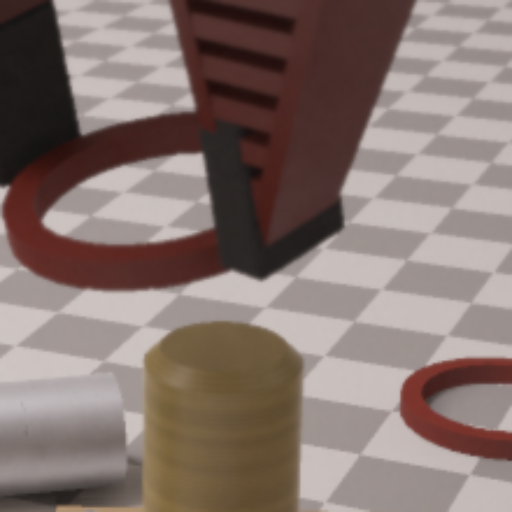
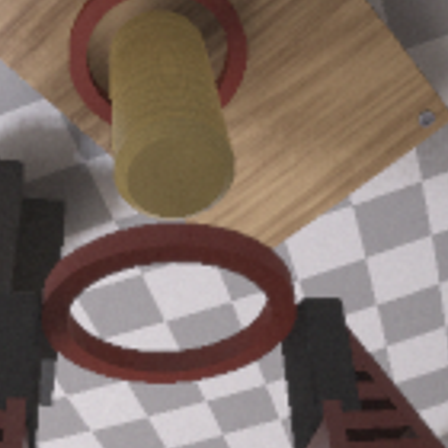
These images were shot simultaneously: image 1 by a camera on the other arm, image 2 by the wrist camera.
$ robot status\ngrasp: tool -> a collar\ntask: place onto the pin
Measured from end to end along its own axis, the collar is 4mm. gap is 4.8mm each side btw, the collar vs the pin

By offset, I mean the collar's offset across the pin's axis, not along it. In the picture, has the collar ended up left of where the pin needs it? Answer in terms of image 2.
Yes
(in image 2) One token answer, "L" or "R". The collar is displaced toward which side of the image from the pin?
L
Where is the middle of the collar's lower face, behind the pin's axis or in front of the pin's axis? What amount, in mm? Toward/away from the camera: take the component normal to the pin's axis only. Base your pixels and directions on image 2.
8 mm behind
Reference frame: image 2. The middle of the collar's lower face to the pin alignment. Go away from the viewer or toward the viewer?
Toward
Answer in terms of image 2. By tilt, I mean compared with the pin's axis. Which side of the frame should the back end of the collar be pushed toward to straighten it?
Right
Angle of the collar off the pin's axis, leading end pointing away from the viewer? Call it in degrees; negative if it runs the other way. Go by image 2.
-12
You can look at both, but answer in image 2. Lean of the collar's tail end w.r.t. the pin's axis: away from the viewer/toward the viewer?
Away
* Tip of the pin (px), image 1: (223, 345)
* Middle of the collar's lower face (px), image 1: (163, 211)
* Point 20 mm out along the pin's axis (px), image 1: (226, 191)
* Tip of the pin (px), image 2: (175, 178)
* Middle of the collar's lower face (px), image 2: (168, 300)
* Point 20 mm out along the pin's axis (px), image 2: (186, 261)
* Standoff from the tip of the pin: 19 mm
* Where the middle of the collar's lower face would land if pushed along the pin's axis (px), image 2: (160, 221)
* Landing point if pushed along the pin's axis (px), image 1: (162, 360)
